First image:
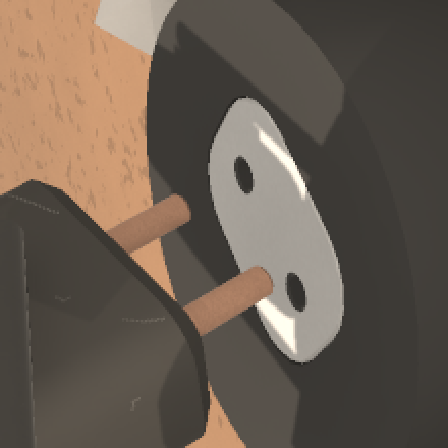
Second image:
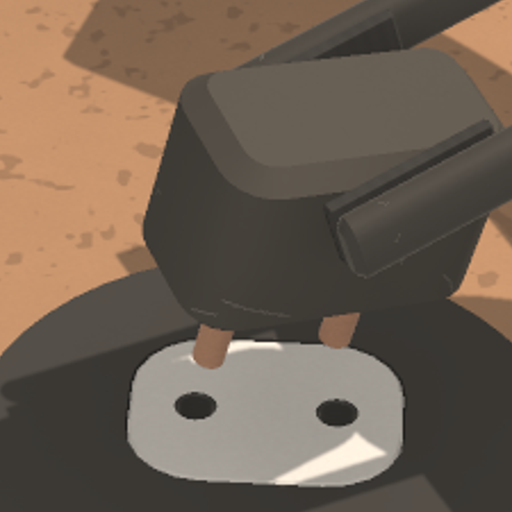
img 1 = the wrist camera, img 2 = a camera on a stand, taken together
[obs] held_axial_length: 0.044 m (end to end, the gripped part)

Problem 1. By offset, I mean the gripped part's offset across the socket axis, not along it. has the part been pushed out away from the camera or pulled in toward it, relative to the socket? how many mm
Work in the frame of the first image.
pulled in toward the camera, 2.5 mm
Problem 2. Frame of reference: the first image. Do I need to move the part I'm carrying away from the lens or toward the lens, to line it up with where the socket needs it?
I need to move it away from the lens.
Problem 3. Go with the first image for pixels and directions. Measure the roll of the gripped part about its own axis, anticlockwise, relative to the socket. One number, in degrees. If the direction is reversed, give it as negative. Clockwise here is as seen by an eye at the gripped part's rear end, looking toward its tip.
28
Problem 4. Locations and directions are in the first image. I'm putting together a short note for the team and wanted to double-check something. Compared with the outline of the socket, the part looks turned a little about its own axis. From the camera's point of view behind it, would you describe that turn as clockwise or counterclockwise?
Counterclockwise
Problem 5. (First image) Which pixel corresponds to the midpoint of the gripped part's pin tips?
(223, 240)
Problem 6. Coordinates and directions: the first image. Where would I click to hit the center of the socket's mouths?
(269, 232)
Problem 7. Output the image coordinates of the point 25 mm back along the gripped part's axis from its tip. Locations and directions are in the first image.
(69, 328)
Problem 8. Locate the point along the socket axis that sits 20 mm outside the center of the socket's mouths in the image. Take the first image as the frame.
(141, 268)
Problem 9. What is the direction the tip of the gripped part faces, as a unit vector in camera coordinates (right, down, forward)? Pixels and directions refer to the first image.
[0.86, -0.47, 0.19]
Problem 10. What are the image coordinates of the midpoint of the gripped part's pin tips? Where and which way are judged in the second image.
(270, 349)
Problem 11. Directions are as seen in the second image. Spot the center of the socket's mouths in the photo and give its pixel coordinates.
(266, 409)
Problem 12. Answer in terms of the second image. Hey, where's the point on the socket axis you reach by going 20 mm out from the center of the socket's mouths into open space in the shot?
(270, 293)
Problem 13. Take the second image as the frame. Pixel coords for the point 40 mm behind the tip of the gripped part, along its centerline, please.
(346, 128)
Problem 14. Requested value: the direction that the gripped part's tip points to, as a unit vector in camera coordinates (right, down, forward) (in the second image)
[-0.23, 0.70, 0.68]
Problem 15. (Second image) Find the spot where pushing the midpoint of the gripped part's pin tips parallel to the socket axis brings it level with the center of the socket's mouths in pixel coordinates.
(269, 397)
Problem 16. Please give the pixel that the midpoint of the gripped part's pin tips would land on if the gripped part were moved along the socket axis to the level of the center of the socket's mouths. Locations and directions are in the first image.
(275, 226)
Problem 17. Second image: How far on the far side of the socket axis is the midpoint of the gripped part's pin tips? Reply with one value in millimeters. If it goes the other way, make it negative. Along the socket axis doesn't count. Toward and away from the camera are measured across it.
2.6
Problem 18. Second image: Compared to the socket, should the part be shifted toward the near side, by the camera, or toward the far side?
Toward the near side, 2.6 mm.
